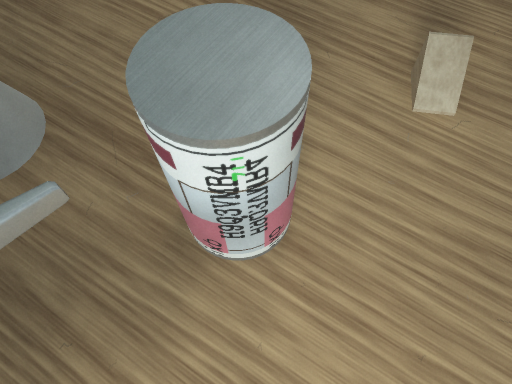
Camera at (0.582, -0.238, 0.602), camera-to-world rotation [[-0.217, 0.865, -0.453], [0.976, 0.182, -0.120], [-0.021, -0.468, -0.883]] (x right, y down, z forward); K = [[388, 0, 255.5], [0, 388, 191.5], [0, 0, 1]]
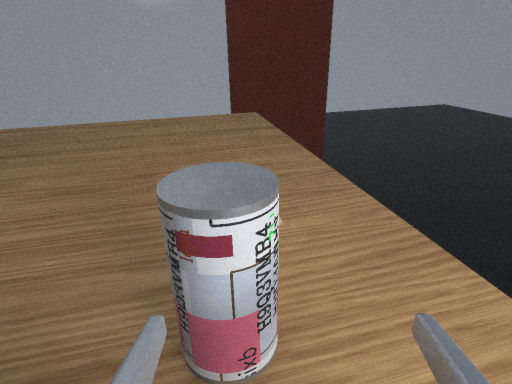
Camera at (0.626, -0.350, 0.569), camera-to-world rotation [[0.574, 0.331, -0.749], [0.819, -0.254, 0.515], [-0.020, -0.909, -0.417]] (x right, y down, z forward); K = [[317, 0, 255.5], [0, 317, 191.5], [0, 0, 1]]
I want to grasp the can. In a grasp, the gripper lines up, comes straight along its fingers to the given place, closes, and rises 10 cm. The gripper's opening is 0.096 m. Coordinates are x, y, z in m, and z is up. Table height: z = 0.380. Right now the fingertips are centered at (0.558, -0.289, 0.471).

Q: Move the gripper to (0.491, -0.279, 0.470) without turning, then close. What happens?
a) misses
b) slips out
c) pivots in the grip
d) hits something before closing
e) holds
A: e
